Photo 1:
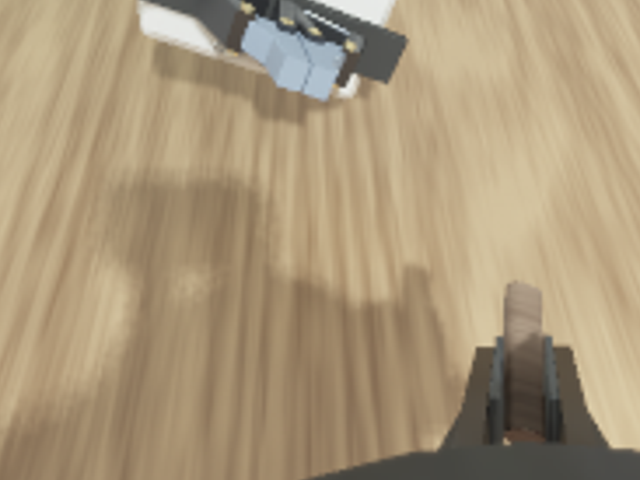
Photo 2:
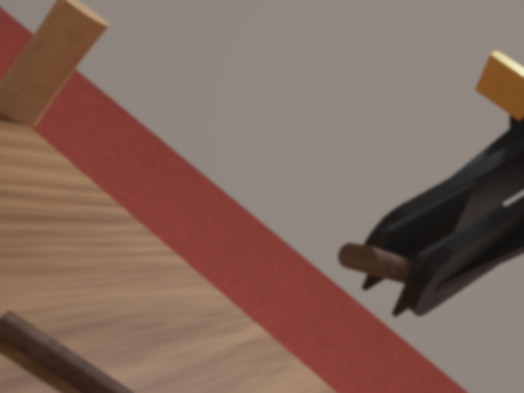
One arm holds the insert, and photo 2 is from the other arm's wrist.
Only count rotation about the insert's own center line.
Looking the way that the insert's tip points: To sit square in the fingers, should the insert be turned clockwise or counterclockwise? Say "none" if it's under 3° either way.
counterclockwise
